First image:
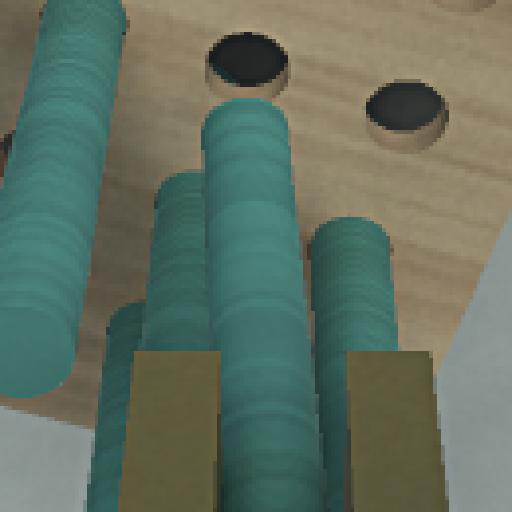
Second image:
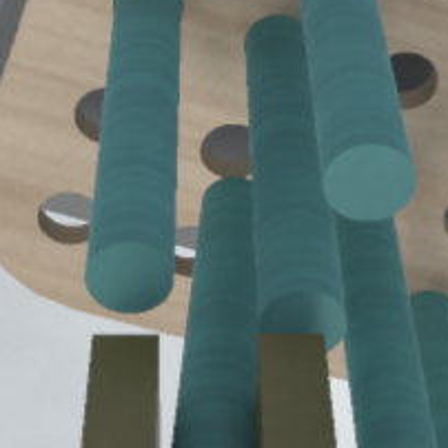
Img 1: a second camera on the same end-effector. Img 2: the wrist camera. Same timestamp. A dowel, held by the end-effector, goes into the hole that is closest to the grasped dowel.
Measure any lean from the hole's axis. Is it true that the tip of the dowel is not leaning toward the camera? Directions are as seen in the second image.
Yes
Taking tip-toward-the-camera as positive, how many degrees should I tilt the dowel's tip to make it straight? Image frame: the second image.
8 degrees
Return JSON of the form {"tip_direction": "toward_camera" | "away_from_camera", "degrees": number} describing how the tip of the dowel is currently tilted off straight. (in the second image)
{"tip_direction": "away_from_camera", "degrees": 8}
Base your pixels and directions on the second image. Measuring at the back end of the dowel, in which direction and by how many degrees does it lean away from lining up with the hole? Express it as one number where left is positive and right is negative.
+3°
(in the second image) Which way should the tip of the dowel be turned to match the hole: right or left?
Left
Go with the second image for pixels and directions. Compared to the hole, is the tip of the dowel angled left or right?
Right.
